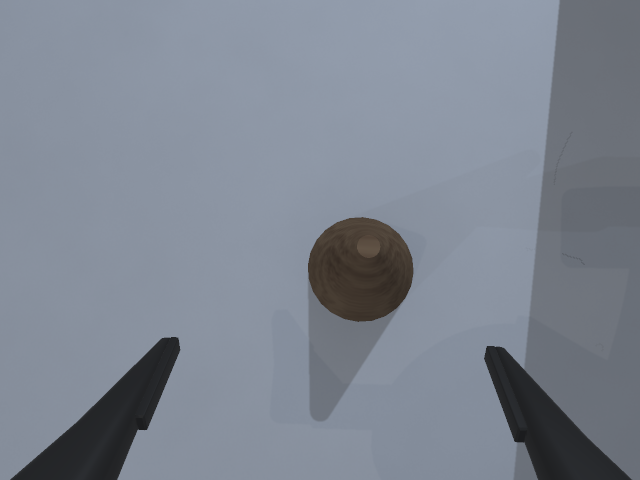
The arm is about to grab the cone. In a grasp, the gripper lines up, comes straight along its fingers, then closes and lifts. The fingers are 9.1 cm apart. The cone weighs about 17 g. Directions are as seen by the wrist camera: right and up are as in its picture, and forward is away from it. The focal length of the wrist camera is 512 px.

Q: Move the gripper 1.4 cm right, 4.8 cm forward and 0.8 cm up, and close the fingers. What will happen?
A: It slips out as the fingers close.

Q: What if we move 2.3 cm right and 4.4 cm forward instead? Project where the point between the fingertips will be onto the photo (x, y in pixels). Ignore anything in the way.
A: (389, 323)

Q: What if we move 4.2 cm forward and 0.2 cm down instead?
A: (328, 330)
